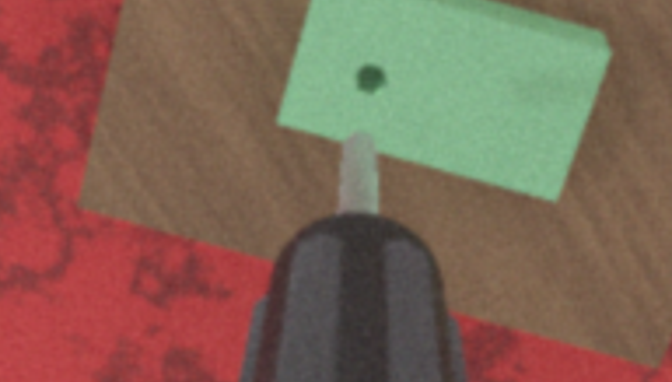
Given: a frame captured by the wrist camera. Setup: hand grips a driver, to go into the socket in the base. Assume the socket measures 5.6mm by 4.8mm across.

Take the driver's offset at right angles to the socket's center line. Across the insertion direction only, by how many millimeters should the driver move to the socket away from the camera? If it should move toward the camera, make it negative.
-1.2 mm
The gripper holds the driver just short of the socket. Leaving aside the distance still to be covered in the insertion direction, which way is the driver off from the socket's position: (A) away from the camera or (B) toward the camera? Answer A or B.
A
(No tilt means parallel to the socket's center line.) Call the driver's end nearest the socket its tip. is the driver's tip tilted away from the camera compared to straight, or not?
yes
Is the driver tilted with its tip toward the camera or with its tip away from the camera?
It's tilted 5° with its tip away from the camera.
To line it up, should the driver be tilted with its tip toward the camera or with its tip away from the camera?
Tilt it 5° with its tip toward the camera.
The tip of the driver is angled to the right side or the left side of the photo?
It is angled to the left side.
